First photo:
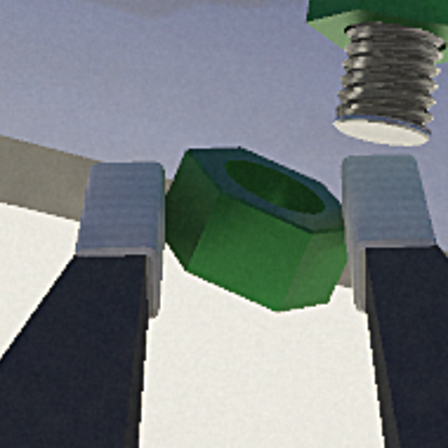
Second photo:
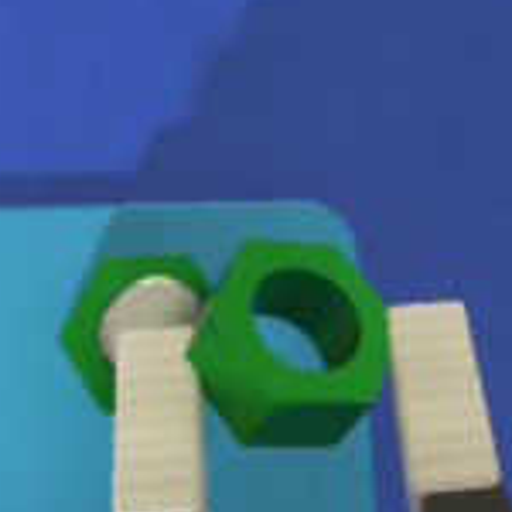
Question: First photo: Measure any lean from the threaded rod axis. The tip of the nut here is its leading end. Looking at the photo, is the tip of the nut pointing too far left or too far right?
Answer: It's pointing too far right.
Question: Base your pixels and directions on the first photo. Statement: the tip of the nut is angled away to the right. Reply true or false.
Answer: true
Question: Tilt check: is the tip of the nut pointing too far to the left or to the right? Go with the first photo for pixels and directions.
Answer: right
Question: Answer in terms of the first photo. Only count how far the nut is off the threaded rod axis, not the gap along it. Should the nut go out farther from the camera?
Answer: Yes
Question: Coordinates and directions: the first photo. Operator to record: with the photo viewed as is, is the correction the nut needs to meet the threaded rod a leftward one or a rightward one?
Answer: Rightward
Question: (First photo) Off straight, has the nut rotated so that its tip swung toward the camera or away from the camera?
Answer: Toward the camera
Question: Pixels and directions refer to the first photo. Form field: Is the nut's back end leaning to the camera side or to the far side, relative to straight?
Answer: The back end leans 27° to the far side.
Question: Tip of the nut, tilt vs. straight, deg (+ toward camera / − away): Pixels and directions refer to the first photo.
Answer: 27°
